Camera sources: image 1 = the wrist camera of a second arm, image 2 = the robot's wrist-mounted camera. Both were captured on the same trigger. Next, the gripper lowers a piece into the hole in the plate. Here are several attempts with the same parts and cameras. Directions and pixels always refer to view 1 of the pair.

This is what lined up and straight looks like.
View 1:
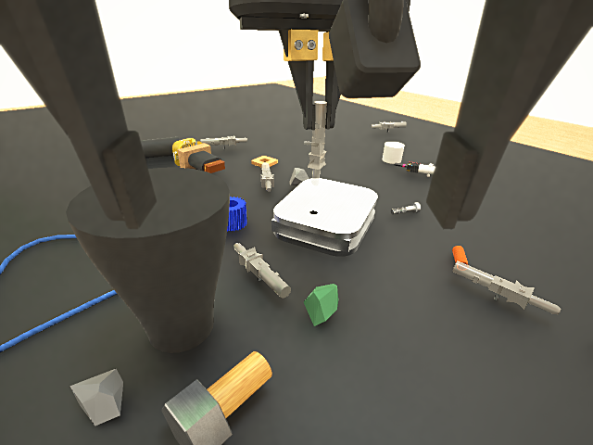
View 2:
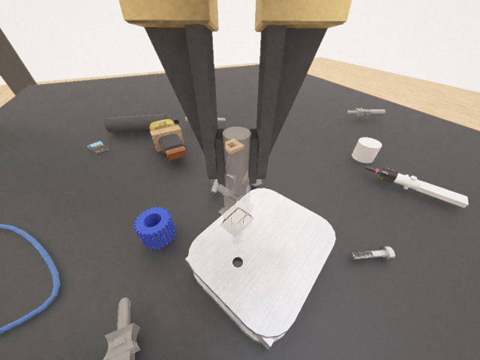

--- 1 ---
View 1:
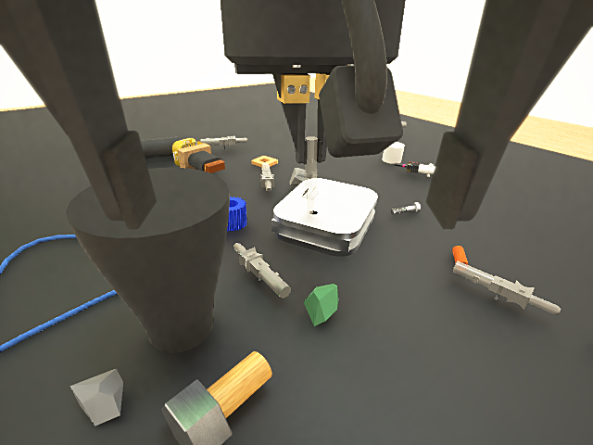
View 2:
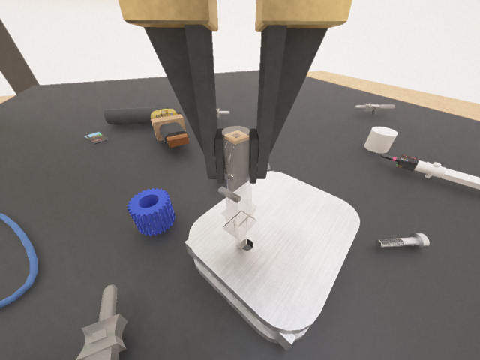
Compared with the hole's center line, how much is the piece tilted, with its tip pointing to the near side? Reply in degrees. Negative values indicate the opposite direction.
-1
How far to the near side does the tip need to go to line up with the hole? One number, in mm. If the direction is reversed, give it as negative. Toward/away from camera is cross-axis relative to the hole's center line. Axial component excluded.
-1
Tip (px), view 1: (310, 212)

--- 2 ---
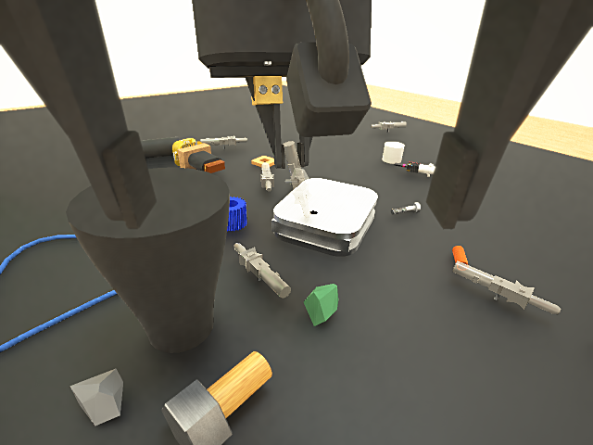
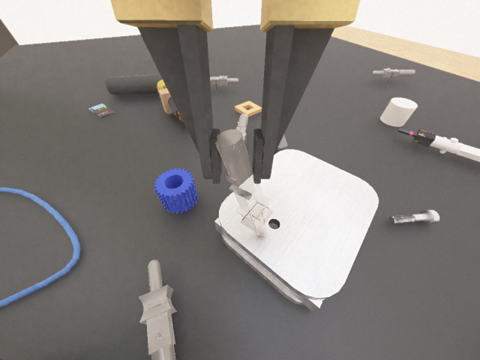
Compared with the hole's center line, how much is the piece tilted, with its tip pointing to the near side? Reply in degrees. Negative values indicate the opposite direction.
-3
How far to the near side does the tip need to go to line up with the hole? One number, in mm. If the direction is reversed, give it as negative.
-8
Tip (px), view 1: (307, 216)

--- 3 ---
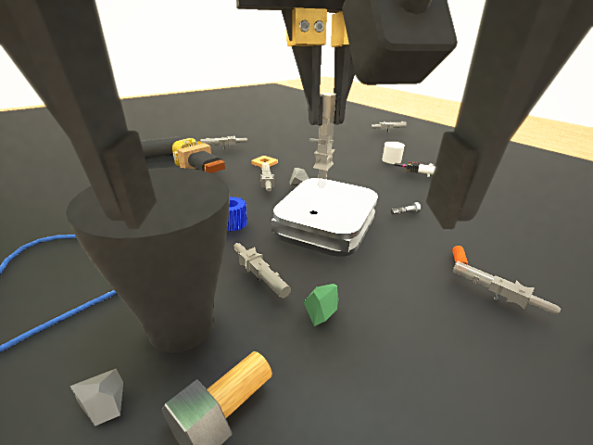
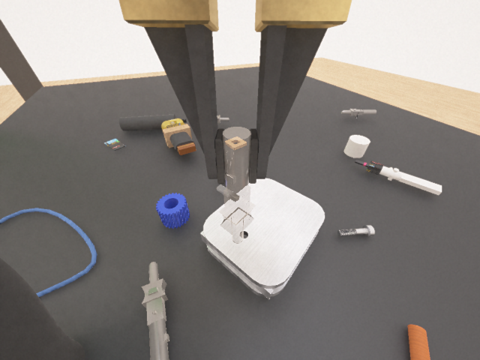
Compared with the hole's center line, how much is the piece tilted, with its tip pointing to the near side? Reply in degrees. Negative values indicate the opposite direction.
0
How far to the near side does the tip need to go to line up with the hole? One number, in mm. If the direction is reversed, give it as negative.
-25
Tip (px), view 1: (321, 187)

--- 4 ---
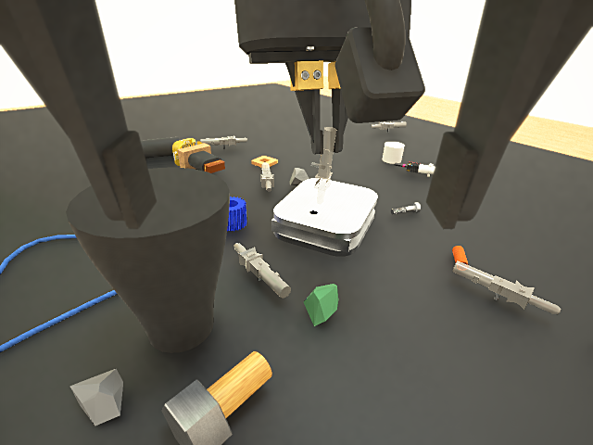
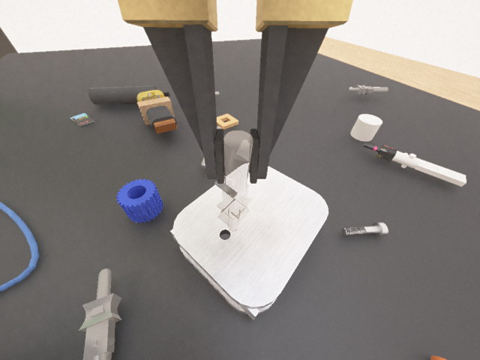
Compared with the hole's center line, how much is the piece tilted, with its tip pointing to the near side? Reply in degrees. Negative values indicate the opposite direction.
-4
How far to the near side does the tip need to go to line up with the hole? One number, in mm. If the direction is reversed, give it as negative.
+2
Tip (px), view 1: (319, 203)

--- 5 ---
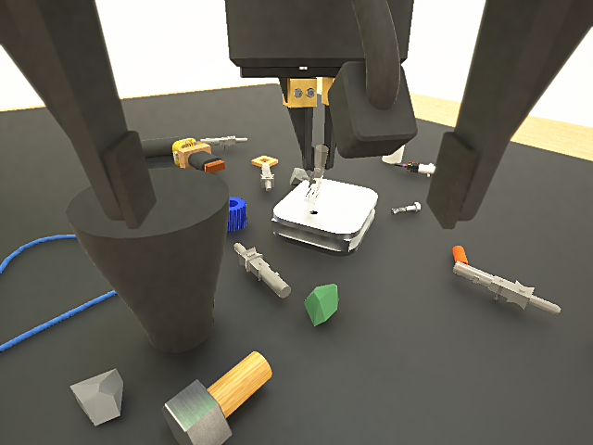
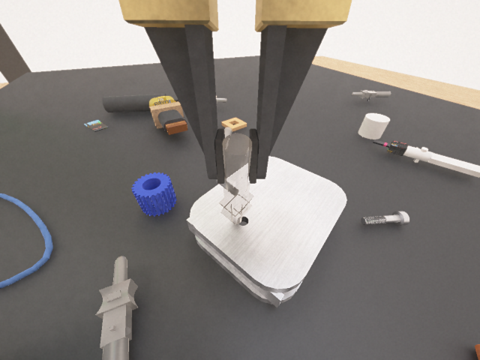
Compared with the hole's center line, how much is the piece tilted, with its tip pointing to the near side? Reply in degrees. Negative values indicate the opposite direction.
-14
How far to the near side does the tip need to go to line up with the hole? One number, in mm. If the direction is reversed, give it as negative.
-1
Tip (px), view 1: (309, 212)
